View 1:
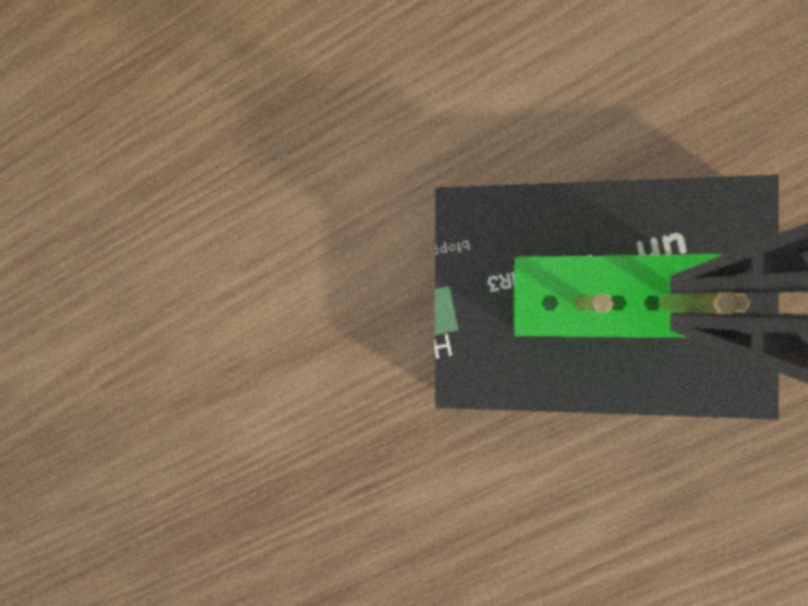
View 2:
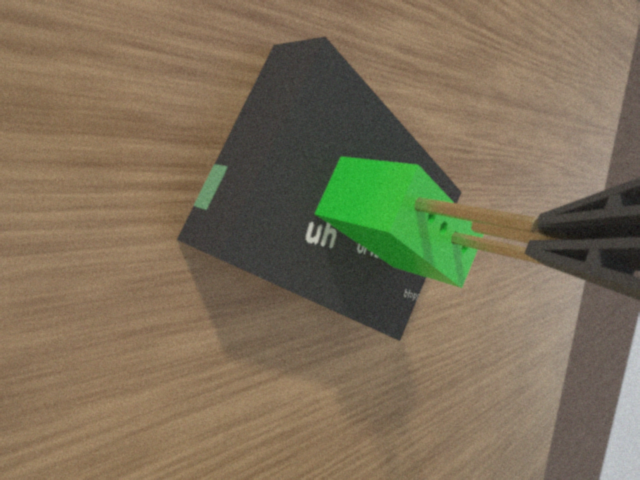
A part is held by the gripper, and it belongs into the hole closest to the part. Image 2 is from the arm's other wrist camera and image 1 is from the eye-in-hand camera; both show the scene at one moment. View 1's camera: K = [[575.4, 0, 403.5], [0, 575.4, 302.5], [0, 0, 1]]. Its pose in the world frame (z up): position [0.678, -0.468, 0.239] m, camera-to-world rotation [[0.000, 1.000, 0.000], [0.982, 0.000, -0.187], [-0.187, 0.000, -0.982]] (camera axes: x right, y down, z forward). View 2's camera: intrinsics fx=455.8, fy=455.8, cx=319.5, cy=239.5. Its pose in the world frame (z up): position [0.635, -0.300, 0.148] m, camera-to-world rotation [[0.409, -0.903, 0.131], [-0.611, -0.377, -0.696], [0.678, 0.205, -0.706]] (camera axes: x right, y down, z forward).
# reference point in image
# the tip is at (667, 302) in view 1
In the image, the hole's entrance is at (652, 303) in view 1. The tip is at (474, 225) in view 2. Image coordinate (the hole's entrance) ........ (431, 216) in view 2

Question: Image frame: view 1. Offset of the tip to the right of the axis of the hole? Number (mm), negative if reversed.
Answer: 0.1
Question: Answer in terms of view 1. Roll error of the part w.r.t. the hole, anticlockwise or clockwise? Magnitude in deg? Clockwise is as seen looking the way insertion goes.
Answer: 0 degrees
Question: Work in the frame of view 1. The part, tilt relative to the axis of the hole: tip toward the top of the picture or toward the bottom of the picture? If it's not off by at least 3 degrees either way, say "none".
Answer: none
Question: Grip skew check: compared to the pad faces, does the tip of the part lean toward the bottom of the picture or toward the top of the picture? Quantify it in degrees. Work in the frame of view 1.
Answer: 0 degrees
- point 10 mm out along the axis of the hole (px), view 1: (661, 303)
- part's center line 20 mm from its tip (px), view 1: (690, 302)
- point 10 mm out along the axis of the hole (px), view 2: (458, 221)
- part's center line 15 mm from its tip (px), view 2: (521, 234)
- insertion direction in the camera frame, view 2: [-0.68, -0.20, 0.71]
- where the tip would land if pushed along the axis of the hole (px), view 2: (431, 216)
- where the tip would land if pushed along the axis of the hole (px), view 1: (653, 302)
